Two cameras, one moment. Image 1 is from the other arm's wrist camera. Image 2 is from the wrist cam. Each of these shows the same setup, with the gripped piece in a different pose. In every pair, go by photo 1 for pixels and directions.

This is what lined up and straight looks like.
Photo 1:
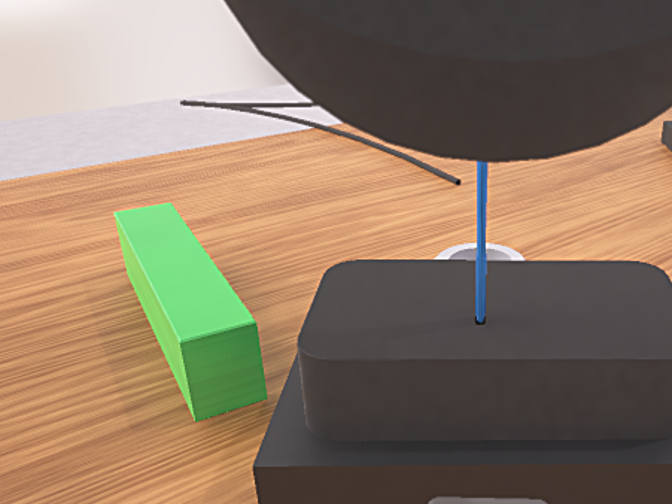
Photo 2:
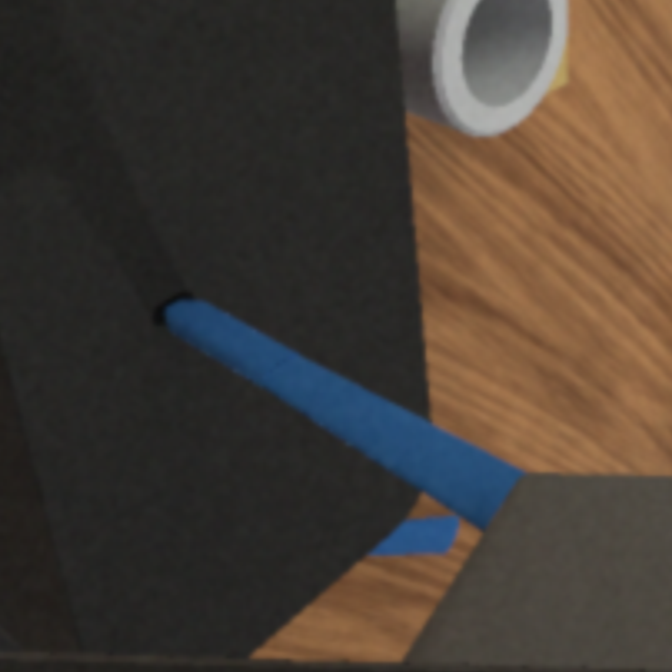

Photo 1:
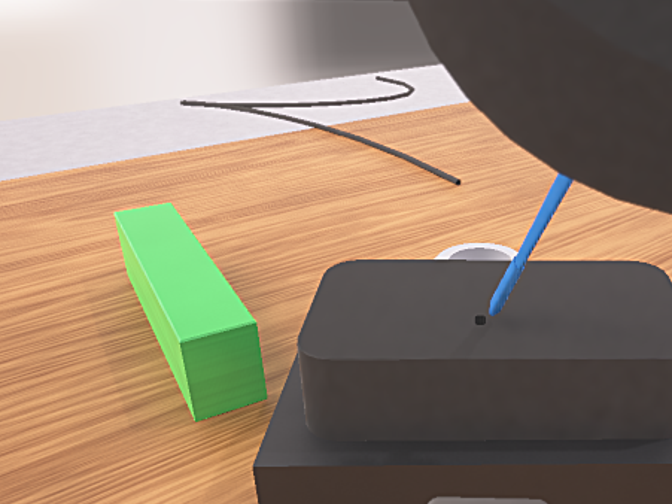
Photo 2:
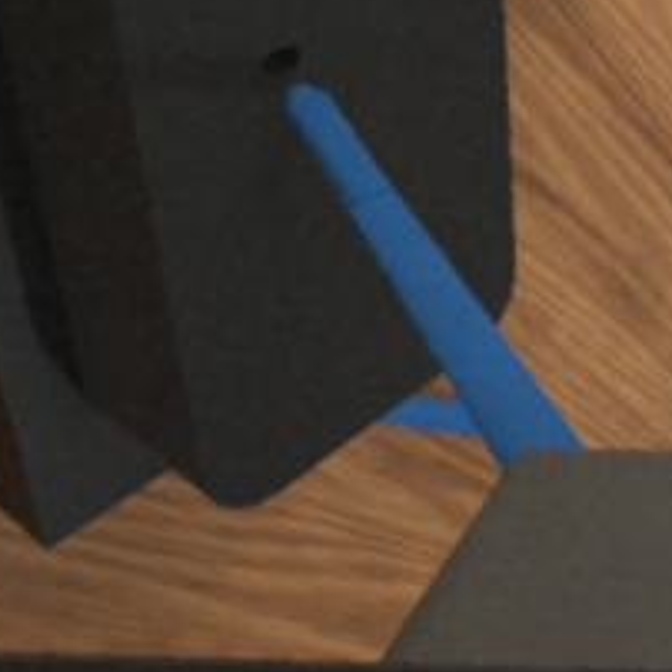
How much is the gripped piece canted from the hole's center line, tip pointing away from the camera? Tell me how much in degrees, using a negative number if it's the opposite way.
+15

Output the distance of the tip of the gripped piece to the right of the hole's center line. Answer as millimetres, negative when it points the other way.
+2.9

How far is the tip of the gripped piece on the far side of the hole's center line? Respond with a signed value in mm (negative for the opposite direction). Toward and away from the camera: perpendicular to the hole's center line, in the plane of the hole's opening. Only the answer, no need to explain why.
+0.3

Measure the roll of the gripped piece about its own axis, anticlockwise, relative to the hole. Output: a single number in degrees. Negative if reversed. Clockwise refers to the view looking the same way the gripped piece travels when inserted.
+5

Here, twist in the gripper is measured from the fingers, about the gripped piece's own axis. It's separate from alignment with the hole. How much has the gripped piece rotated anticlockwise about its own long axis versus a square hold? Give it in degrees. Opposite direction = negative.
+2
